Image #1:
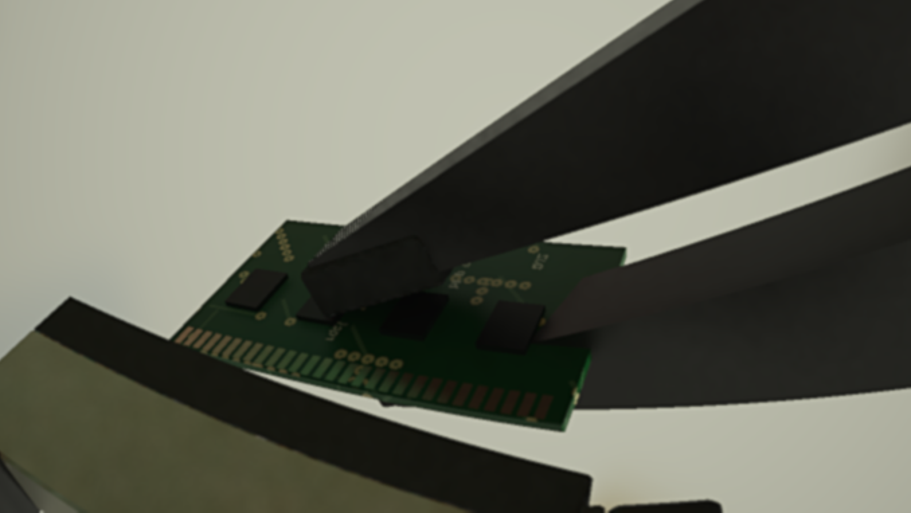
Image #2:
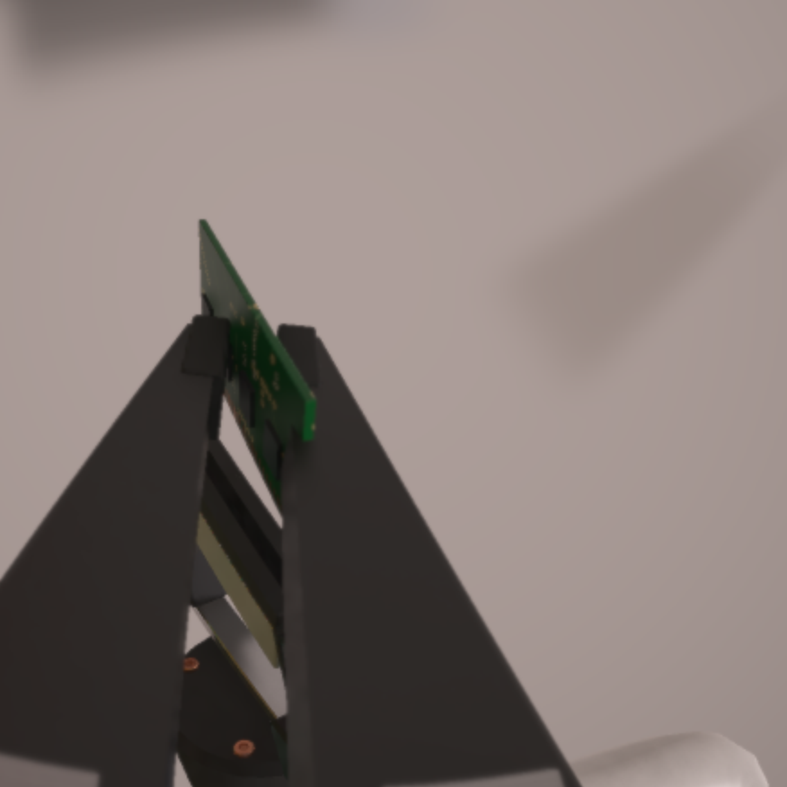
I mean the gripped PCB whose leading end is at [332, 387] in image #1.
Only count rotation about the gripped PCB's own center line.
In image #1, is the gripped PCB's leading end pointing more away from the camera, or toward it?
toward
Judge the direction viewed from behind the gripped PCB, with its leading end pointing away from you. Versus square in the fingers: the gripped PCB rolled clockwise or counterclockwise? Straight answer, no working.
counterclockwise
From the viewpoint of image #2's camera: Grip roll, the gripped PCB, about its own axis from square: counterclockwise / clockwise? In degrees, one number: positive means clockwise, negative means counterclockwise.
-20
